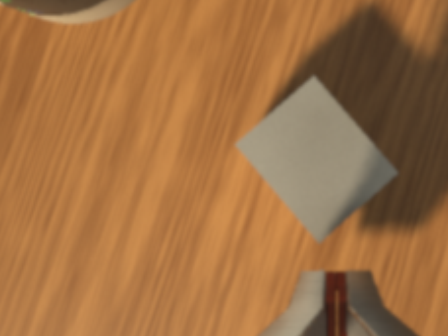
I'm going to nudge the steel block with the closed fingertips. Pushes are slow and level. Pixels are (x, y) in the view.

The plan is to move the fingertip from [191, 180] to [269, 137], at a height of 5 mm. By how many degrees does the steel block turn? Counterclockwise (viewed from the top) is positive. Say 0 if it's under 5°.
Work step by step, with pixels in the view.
In the view, it goes mostly right.
The center of mass is at [317, 156].
The push's line passes above the center of mass.
Pushing right, above the center of mass, turns it clockwise.
Answer: -35
